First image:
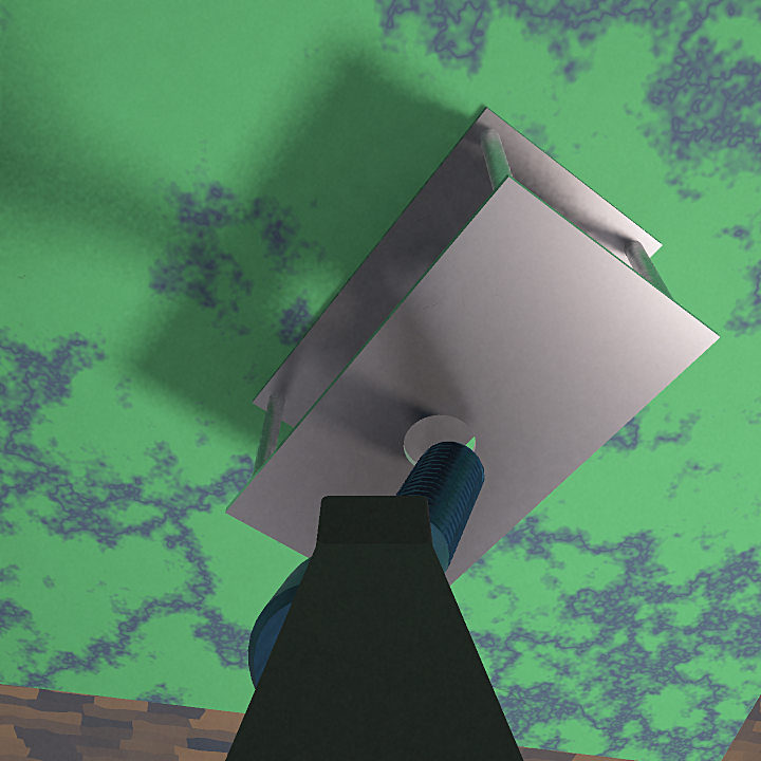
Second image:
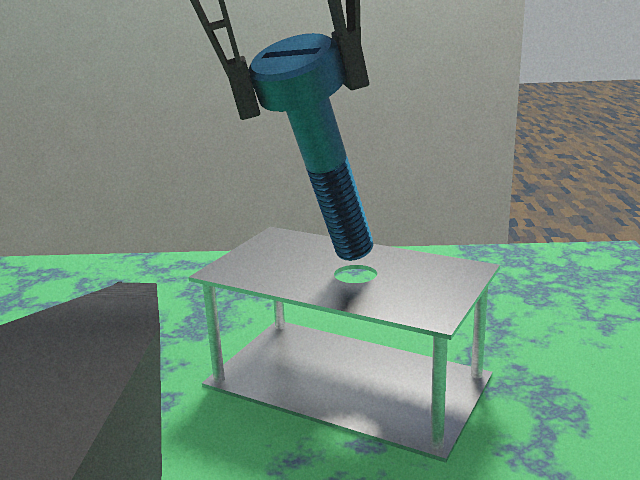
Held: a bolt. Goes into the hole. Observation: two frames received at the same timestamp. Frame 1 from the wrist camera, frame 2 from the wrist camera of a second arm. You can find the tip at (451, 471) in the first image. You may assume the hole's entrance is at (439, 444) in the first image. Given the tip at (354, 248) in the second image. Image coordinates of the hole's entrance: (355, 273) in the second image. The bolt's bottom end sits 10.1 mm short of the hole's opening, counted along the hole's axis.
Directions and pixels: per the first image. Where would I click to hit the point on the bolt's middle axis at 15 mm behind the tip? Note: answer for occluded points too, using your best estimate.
(438, 495)
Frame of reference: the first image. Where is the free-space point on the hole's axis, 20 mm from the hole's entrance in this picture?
(443, 497)
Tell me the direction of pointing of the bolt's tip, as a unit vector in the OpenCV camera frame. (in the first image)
[0.27, -0.26, 0.93]
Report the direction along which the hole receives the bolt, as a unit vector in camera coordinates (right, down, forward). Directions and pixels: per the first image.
[0.02, -0.53, 0.85]
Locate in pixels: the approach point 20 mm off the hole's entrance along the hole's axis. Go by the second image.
(354, 227)
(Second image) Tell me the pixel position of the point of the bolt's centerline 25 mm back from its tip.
(338, 199)
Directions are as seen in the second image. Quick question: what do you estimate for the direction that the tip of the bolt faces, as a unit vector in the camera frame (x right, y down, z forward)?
[0.28, 0.75, 0.61]
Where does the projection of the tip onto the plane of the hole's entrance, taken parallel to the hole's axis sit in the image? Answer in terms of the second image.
(355, 271)
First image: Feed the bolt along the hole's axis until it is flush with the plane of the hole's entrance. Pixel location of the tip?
(449, 446)
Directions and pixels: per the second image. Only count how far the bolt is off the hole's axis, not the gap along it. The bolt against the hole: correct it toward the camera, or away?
toward the camera
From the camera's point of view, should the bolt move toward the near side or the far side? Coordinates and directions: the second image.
Toward the near side.
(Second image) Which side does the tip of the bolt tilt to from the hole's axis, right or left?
right
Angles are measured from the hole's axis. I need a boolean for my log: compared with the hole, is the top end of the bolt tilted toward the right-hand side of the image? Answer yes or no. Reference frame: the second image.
no
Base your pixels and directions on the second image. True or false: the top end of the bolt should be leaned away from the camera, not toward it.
True
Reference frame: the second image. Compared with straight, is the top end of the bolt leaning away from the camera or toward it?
Toward
